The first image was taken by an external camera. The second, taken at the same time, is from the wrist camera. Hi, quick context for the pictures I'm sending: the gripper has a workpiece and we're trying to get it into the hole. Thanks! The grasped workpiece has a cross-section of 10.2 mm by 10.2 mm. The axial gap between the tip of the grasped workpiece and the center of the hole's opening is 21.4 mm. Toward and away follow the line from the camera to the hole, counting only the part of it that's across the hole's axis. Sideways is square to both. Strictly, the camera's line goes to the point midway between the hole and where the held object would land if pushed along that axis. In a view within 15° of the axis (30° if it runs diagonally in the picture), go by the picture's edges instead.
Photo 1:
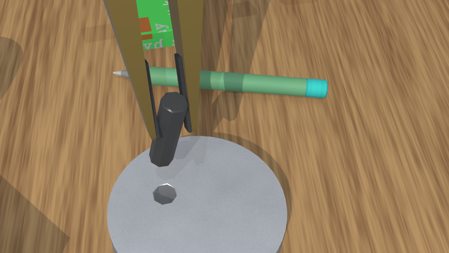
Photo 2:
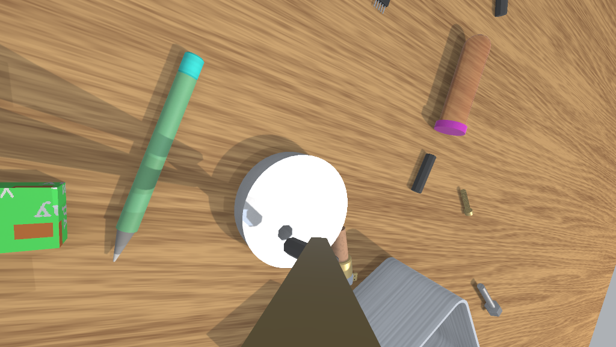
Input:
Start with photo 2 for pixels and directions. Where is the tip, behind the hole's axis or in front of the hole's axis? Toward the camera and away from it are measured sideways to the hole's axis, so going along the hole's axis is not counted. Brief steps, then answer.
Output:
Photo 2: tip at (290, 245), hole at (285, 232)
Photo 1: tip at (160, 157), hole at (164, 193)
Let g be the gap along the axis, d the offset away from photo 2's camera, and s the offset downward in photo 2
s ≈ 3.9 mm
In photo 2 it looks 7.7 mm out along the axis: 0.54 g + 0.84 d - 0.02 s = 7.7
In photo 1 it looks 16.4 mm out along the axis: 0.52 g - 0.68 d + 0.51 s = 16.4
Solving: g = 21.6 mm, d = -4.6 mm
Answer: In front
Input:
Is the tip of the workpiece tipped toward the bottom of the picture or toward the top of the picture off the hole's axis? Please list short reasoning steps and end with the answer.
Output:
Tip at (290, 245)
10 mm back along its center line: (298, 249)
If it were straight, that would be at (297, 252)
The difference has a component of 3.0 px toward the top of the picture
At about 1.73 px/mm, that's 3.0 / 1.73 = 1.7 mm
Its tail end leans asin(1.7 / 10) = 10° that way, so its tip points toward the bottom of the picture
Answer: Down
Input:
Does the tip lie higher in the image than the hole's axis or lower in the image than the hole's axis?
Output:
Lower
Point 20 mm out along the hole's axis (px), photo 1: (162, 170)
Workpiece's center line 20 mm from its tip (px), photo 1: (167, 132)
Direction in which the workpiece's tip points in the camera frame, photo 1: [-0.22, 0.58, 0.78]
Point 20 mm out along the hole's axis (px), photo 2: (297, 244)
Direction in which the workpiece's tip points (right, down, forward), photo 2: [-0.55, -0.01, 0.83]
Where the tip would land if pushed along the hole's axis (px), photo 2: (277, 233)
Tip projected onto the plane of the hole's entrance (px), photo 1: (163, 183)
